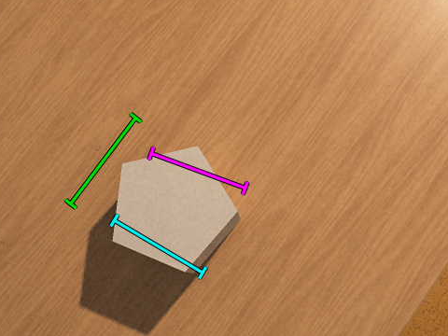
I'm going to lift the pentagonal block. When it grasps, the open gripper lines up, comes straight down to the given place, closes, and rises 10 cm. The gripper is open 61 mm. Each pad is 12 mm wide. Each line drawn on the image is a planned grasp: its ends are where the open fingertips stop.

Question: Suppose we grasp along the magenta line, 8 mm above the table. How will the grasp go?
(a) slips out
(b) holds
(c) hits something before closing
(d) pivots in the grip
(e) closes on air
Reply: a
